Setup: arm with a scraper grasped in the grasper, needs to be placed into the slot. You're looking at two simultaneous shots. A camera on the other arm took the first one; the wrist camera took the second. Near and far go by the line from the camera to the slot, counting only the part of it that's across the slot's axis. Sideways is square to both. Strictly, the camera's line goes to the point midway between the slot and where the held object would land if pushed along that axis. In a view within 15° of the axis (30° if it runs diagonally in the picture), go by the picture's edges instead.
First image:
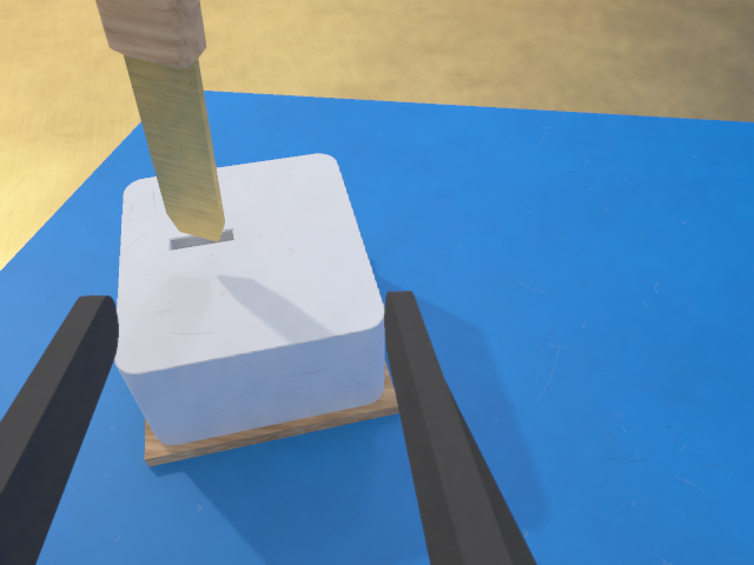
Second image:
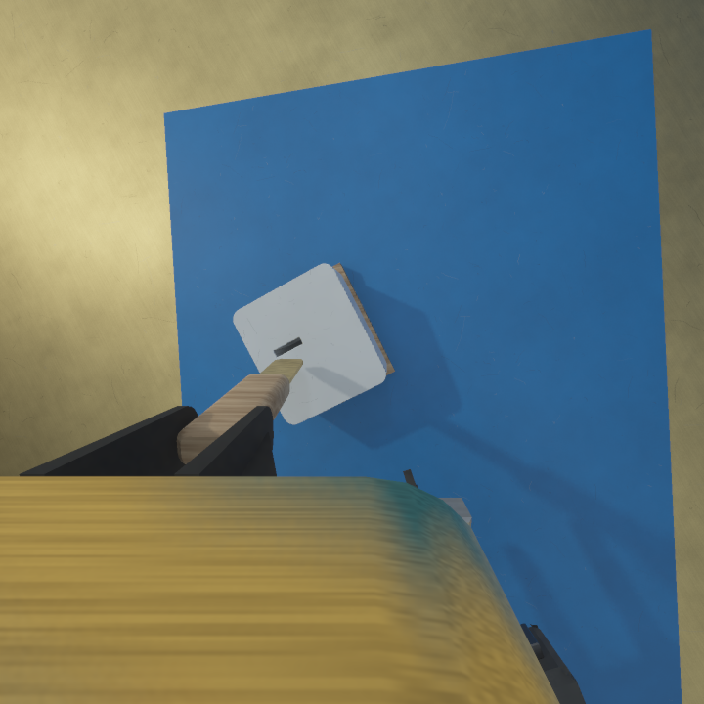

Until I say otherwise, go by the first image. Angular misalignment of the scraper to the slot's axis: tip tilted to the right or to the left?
Left
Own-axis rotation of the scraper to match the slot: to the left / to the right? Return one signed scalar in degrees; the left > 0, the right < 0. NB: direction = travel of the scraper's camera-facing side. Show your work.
Across its tip, its midline runs from x=180, y=230 to x=219, y=240
Matched to the slot, that would run from x=178, y=238 to x=220, y=233
So it's rolled about 28° to the left
Final answer: -28
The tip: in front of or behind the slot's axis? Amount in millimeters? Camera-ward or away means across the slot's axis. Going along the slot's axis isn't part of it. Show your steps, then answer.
The first image: tip at x=199, y=235, slot at x=201, y=239
The second image: tip at x=291, y=359, slot at x=288, y=347
Let g be the gap along the axis, d the offset away from the first image's camera, and s the offset to the right in the first image
s ≈ -0.3 mm
In the first image it looks 1.3 mm out along the axis: 0.75 g + 0.66 d = 1.3
In the second image it looks 8.1 mm across the axis (down is positive): -0.95 d - 0.3 s = 8.1
Solving: g = 9.2 mm, d = -8.4 mm
Final answer: 8.4 mm in front
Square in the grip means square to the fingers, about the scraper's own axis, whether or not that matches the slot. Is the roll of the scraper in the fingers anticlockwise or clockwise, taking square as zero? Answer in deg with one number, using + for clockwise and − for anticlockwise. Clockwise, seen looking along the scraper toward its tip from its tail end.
1
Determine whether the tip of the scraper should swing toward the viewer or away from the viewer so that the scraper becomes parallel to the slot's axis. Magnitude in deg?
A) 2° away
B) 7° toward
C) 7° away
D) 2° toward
B
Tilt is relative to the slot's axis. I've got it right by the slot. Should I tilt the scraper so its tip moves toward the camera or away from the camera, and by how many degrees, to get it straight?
Tip toward the camera, 7°
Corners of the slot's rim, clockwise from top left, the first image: x=170, y=239, x=232, y=229, x=233, y=239, x=170, y=249
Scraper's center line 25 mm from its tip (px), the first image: x=186, y=176
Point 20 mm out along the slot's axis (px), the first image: x=187, y=191
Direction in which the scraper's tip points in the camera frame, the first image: [-0.09, 0.60, 0.80]
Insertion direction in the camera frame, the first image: [0.00, 0.67, 0.74]
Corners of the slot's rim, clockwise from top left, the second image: x=273, y=350, x=299, y=337, x=302, y=343, x=276, y=357
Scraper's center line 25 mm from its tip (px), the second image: x=283, y=368
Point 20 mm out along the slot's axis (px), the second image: x=278, y=350
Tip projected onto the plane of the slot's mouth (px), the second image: x=294, y=357
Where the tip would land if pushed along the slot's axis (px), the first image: x=205, y=256
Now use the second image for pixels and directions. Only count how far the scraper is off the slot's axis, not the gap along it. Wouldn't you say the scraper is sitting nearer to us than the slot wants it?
Yes
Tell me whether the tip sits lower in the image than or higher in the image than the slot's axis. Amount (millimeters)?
8.3 mm lower
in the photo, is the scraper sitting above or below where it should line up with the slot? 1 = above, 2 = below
2
